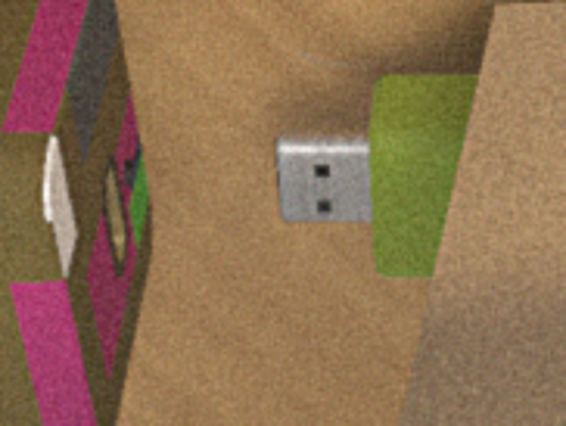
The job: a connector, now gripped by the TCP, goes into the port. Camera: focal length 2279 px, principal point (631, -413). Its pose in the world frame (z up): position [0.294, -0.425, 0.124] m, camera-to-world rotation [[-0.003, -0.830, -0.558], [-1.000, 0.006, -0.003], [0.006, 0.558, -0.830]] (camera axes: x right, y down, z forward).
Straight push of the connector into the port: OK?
Not yet. Roll the connector 2.1° counterclockwise, as seen from its tail end. Shift the connector 2.8 mm down in the image and 2.9 mm farther from the camera. Then push it straight in.
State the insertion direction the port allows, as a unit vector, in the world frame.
[0.00, 1.00, 0.00]
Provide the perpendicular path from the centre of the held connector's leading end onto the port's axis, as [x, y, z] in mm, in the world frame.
[-4.0, 0.0, 0.2]
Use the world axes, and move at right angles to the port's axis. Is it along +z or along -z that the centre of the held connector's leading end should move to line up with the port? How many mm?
+z, 0.2 mm
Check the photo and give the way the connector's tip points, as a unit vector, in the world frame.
[0.03, 1.00, 0.01]
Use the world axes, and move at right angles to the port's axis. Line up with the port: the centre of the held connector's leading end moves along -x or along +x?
-x
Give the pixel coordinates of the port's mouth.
(115, 216)
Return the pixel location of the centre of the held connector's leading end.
(279, 175)
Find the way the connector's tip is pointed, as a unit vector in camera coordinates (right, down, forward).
[-1.00, -0.01, -0.02]
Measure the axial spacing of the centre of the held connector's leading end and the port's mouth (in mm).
12.4 mm
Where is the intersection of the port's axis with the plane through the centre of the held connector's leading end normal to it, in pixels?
(283, 215)
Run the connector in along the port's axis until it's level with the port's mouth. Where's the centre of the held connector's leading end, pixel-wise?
(108, 176)
